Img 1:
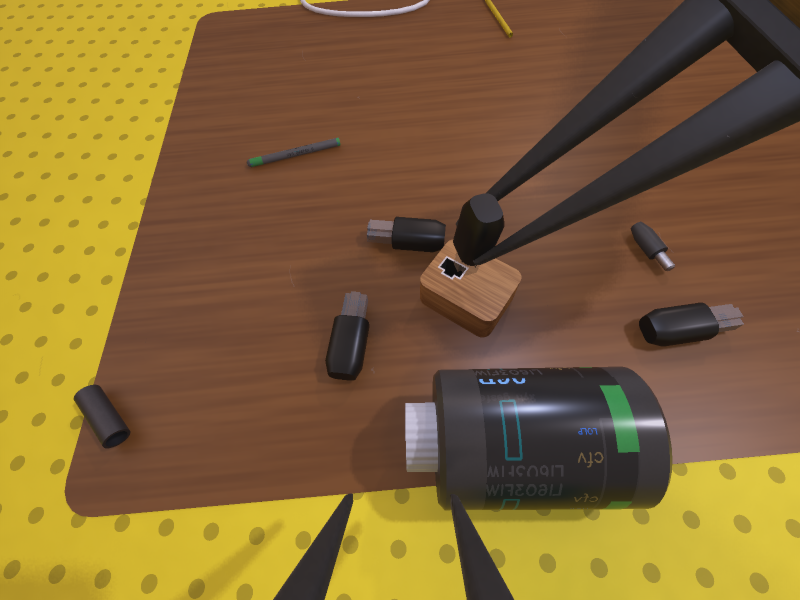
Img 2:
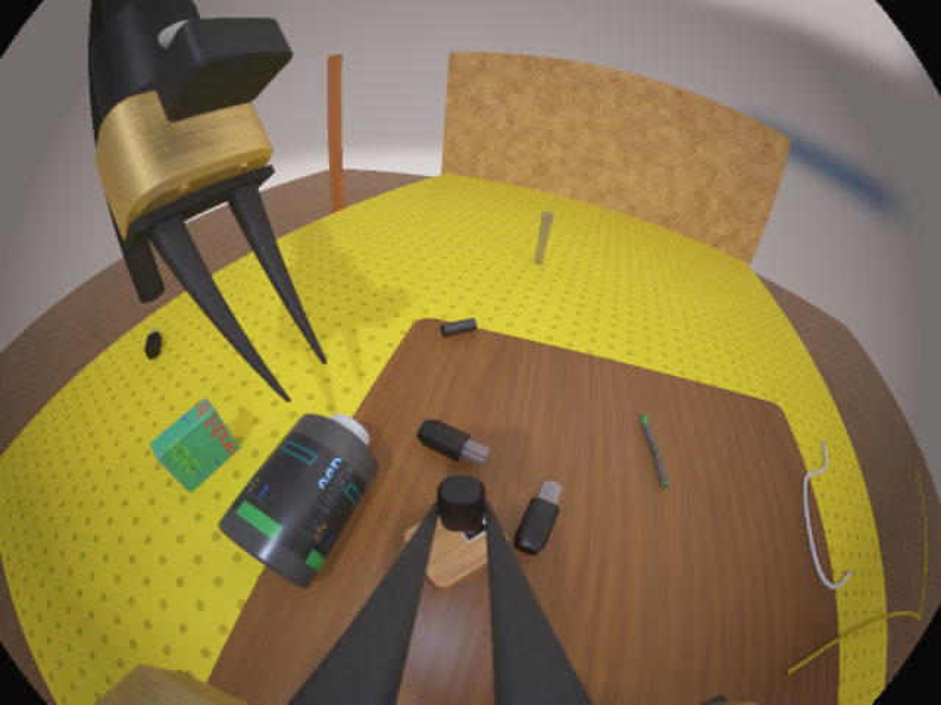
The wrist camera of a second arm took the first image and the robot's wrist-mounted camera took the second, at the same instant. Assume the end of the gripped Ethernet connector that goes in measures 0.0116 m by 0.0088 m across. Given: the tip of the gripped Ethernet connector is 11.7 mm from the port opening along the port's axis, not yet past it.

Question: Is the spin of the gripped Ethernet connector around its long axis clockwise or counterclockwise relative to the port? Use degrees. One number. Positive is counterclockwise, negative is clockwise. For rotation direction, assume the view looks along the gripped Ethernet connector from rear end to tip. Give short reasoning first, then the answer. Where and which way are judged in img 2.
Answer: Across its tip, its midline runs from (449, 526) to (474, 526)
Matched to the port, that would run from (452, 532) to (472, 519)
So it's rolled about 36° clockwise
Answer: -36

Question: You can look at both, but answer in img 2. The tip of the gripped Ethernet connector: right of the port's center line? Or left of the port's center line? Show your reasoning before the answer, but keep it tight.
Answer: Tip at (462, 526), port at (474, 529)
Gap along the axis ≈ 11.7 mm
Pushed straight in, it lands at (460, 533)
Its miss has a component of 12.6 px left
Scale that way ≈ 2.0 px/mm
Offset = 12.6 / 2.0 = 6.3 mm
Answer: Left

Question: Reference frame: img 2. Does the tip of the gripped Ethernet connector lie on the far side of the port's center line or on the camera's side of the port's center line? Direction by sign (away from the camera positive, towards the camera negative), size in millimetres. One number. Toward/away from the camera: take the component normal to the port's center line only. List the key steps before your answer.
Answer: Img 2: tip at (462, 526), port at (474, 529)
Img 1: tip at (465, 264), port at (453, 267)
Let g be the gap along the axis, d the offset away from img 2's camera, and s the offset to the right in img 2
s ≈ -6.3 mm
In img 2 it looks -0.3 mm out along the axis: 0.35 g + 0.94 d + 0.05 s = -0.3
In img 1 it looks 2.3 mm out along the axis: 0.55 g - 0.21 d + 0.81 s = 2.3
Solving: g = 11.8 mm, d = -4.4 mm
Answer: -4.4

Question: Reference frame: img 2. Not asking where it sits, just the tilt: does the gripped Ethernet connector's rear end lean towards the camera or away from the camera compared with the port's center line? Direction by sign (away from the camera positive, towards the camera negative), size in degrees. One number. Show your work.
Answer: Tip at (462, 526)
30 mm back along its center line: (461, 504)
If it were straight, that would be at (468, 501)
The difference has a component of 4.3 px towards the camera
At about 2.26 px/mm, that's 4.3 / 2.26 = 1.9 mm
Its rear end leans asin(1.9 / 30) = 4° that way, so its tip points away from the camera
Answer: -4

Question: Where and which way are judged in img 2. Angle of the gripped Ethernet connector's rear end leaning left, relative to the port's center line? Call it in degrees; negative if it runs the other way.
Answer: 4

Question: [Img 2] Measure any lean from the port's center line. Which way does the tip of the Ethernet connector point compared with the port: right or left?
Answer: Right
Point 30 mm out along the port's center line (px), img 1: (458, 231)
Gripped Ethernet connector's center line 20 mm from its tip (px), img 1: (473, 242)
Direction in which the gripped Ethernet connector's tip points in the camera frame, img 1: [-0.03, 0.42, 0.91]
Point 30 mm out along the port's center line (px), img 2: (482, 507)
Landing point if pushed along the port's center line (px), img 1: (463, 277)
